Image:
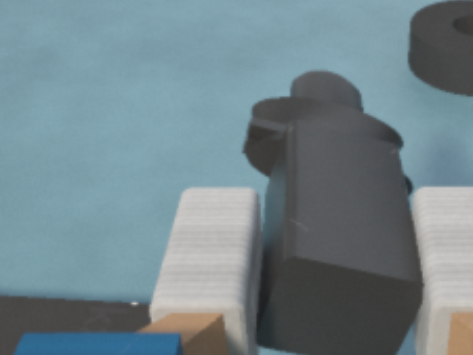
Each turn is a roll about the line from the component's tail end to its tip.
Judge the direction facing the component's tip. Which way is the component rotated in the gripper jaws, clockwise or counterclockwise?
counterclockwise

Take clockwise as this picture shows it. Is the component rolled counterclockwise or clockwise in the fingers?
clockwise

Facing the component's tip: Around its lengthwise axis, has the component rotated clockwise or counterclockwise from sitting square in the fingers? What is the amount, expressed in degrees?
counterclockwise, 18 degrees

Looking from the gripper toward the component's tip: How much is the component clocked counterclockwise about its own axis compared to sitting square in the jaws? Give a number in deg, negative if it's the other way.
-18
